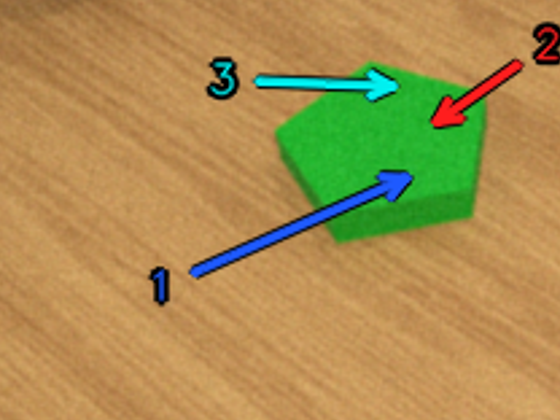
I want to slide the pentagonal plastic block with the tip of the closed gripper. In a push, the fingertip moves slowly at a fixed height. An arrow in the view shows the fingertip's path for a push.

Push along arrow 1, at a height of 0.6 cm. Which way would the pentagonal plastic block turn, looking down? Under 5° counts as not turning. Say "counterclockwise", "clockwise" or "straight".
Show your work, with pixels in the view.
The push goes from [195, 272] to [406, 178].
In the view, it goes mostly right.
The center of mass is at [388, 149].
The push's line passes below the center of mass.
Pushing right, below the center of mass, turns it counterclockwise.
Answer: counterclockwise
